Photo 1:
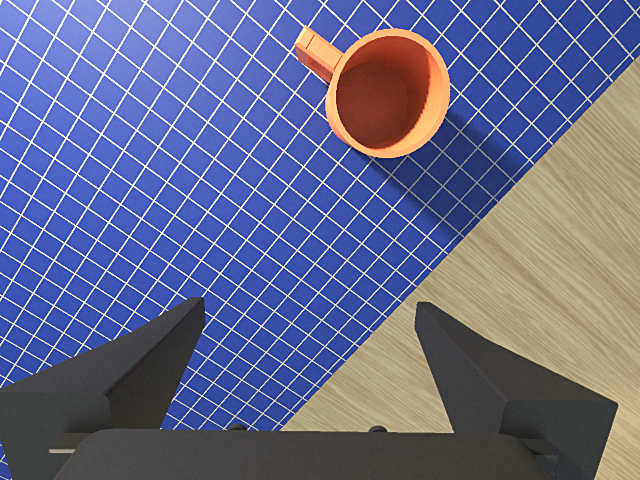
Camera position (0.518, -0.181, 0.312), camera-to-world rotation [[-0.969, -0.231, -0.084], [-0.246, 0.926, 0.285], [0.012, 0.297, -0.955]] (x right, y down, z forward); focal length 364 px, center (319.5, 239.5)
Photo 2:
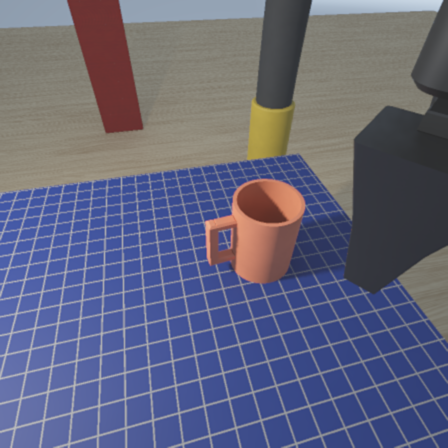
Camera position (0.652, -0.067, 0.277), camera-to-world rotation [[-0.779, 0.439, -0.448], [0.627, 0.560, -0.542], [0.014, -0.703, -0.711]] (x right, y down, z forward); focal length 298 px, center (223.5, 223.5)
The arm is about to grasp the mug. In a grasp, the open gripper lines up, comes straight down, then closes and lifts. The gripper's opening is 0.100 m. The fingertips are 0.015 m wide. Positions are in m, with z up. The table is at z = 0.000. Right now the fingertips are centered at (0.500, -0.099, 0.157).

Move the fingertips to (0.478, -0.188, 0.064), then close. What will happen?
It's held firmly, and lifts cleanly.
